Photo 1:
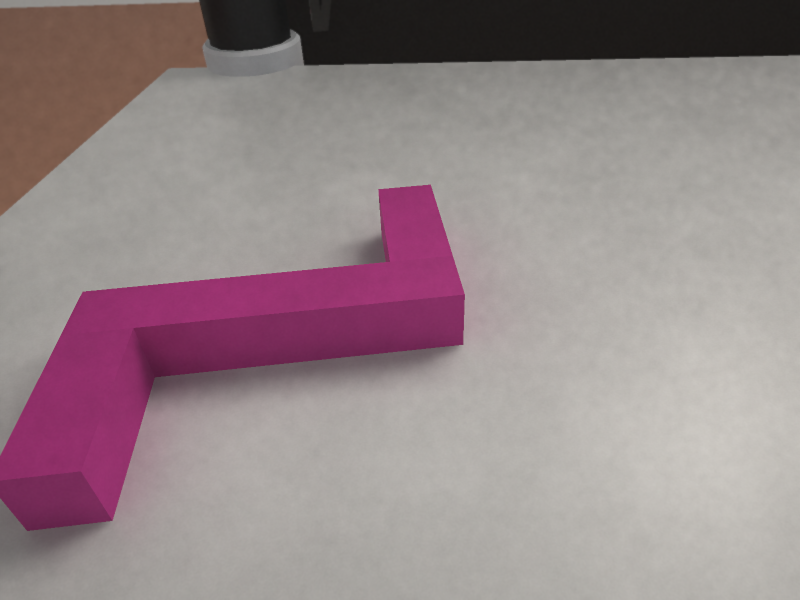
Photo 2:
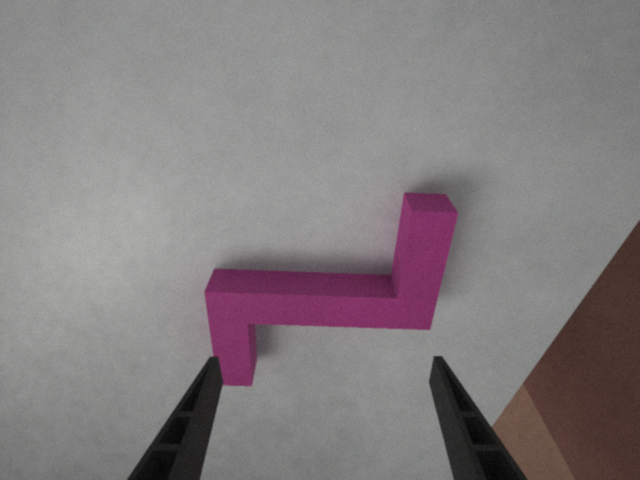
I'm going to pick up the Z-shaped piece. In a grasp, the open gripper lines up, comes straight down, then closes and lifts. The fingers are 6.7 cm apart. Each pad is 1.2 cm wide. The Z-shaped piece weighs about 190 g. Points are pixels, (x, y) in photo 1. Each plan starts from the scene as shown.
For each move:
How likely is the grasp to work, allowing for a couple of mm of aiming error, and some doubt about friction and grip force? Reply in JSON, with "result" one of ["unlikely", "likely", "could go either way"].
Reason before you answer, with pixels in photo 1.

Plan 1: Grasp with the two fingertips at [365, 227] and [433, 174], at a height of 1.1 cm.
Way in: clear.
The fingers overlap it by 1.6 cm from their tips.
They only catch its edge, so the first finger pushes it aside.
Answer: {"result": "unlikely"}

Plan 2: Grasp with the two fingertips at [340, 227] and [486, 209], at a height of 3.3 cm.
Way in: clear.
Between the pads: nothing. They close 0.6 cm short of it.
Answer: {"result": "unlikely"}

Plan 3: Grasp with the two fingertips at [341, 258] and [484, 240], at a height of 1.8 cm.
Way in: clear.
The fingers overlap it by 0.9 cm from their tips.
Width at the pads: 2.7 cm
Once gripped, the pads press on it head-on.
Weight: about 190 g
Center of mass: [274, 318], 7.2 cm horizontally from the middle of where it's gripped
The pads can hold that.
Answer: {"result": "likely"}

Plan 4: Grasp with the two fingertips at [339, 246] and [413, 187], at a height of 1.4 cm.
Way in: clear.
The fingers overlap it by 1.3 cm from their tips.
They meet a corner or a slope.
That's too steep for friction to hold.
Answer: {"result": "unlikely"}

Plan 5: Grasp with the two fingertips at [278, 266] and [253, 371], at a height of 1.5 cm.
Way in: clear.
The fingers overlap it by 1.2 cm from their tips.
Width at the pads: 2.7 cm
Once gripped, the pads press on it about 5° from head-on.
Weight: about 190 g
Center of mass: [274, 318], 0.3 cm horizontally from the middle of where it's gripped
The pads can hold that.
Answer: {"result": "likely"}

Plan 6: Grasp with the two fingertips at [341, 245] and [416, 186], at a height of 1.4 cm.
Way in: clear.
The fingers overlap it by 1.3 cm from their tips.
They meet a corner or a slope.
That's too steep for friction to hold.
Answer: {"result": "unlikely"}

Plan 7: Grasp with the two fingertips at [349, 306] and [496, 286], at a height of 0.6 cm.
Way in: a finger hits the Z-shaped piece at [345, 276].
Answer: {"result": "unlikely"}

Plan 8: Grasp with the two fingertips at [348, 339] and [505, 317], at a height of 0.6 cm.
Way in: a finger hits the Z-shaped piece at [344, 306].
Answer: {"result": "unlikely"}
